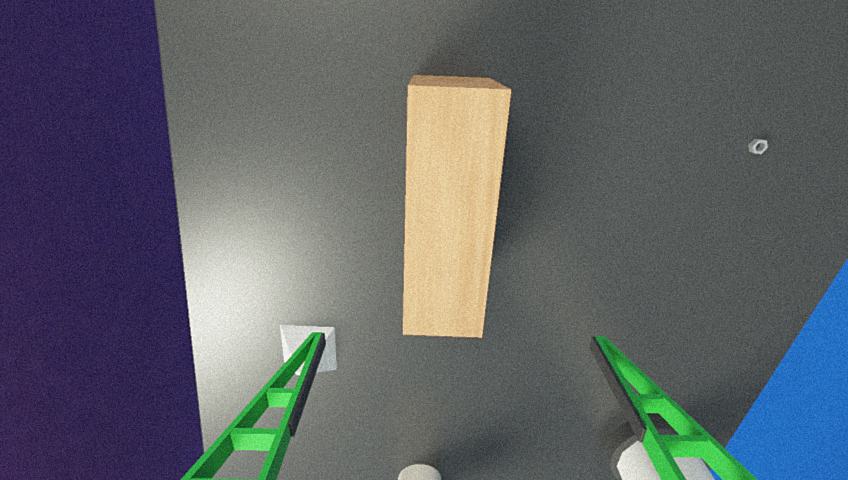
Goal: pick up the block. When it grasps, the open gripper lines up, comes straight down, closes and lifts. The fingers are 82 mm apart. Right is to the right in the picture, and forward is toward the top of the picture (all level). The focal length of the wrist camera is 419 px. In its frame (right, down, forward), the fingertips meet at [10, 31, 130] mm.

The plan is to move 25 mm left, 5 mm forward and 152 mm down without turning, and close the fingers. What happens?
A finger hits the block on the way in.
